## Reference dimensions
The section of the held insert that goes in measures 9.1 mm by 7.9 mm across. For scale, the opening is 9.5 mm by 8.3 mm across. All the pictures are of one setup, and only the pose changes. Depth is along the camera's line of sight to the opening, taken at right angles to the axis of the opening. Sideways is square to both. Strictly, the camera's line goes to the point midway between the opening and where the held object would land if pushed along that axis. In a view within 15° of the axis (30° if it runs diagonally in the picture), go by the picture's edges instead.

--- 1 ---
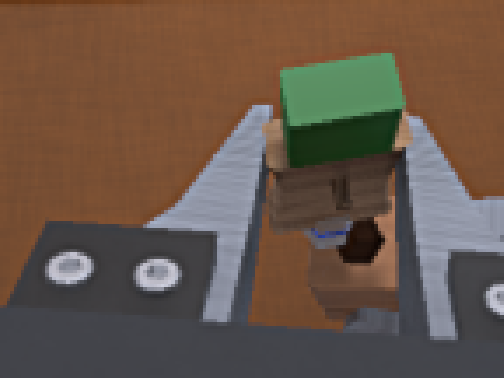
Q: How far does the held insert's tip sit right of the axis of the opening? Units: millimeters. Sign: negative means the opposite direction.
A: -4
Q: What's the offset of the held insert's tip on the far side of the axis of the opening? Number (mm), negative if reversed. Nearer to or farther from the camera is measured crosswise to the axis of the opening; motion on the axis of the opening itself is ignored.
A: 3
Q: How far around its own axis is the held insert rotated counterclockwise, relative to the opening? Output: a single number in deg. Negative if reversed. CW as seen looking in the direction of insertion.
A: 15
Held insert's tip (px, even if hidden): (326, 227)

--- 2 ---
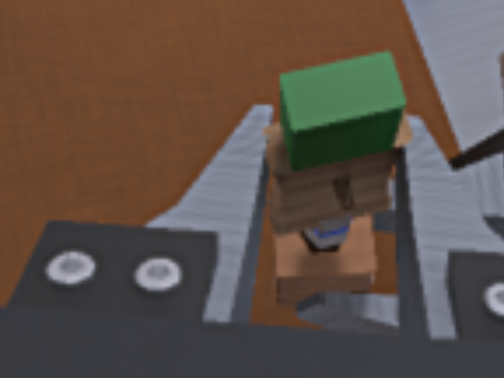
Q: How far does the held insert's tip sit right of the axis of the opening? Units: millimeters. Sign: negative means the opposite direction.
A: 0
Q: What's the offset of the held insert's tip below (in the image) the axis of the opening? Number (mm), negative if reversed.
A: 1
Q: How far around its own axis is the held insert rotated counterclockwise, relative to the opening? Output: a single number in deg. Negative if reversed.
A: 11
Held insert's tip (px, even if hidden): (326, 225)

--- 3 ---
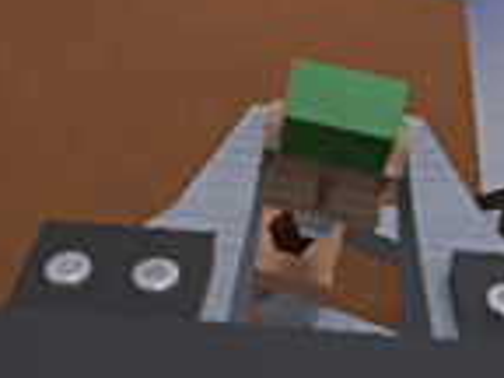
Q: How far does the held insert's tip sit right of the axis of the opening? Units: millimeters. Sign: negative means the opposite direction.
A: 4
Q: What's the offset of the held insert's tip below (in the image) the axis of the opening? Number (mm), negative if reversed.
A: 1
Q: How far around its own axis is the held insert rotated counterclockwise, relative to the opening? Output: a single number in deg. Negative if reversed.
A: 1
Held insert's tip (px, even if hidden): (317, 218)

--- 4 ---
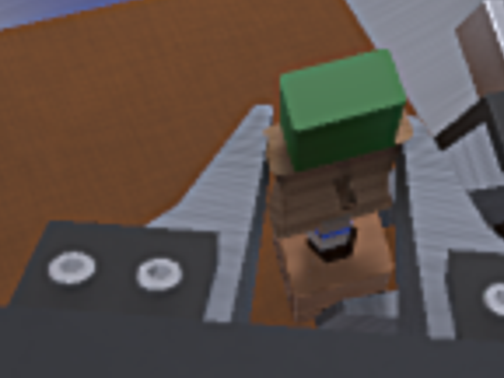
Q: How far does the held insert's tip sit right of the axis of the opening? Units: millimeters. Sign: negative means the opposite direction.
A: -1
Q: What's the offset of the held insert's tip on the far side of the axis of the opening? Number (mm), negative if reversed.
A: 1
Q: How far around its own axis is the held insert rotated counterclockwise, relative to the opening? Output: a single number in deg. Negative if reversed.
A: 1
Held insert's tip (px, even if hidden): (326, 227)

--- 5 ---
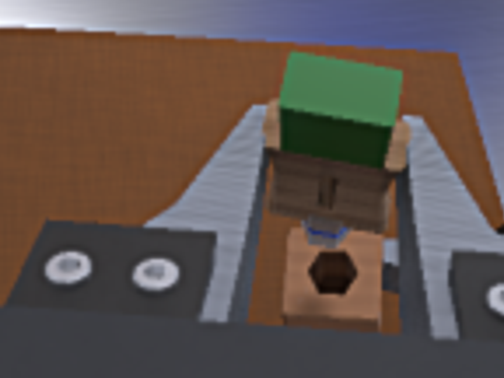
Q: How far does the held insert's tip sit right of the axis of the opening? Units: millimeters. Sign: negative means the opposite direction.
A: -1
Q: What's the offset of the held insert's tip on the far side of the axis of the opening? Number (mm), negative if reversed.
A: 2
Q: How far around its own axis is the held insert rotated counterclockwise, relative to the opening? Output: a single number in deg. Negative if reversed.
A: -6
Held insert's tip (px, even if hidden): (325, 227)

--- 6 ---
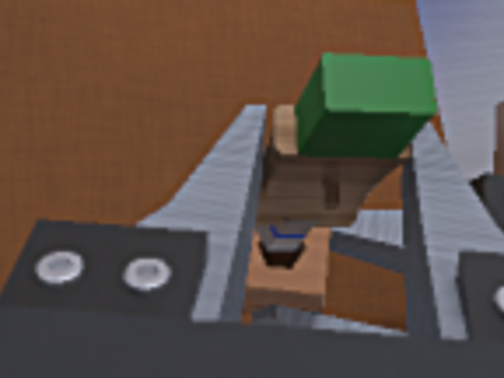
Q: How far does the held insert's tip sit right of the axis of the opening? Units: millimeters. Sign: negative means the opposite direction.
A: 0
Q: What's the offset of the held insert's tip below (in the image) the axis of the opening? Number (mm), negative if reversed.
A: 3
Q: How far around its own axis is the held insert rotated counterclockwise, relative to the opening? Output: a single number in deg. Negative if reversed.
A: 9
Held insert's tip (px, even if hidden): (277, 230)

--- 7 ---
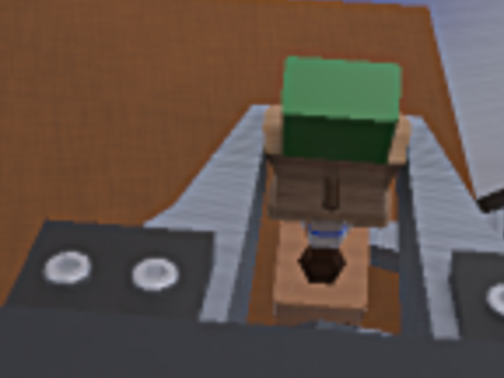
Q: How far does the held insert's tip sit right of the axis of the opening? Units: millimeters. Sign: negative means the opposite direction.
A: 0
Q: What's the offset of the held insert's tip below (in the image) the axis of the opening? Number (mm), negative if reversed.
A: 0
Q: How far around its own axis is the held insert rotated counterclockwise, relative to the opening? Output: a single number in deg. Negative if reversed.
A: 0
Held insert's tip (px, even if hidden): (326, 227)

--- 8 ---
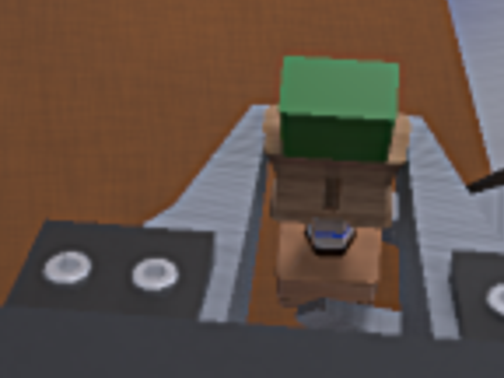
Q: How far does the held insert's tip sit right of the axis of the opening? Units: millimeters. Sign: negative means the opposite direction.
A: 0
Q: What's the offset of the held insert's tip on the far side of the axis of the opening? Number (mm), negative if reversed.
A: 0
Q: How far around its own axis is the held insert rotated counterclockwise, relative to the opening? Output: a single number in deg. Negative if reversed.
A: 0
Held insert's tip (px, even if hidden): (330, 228)
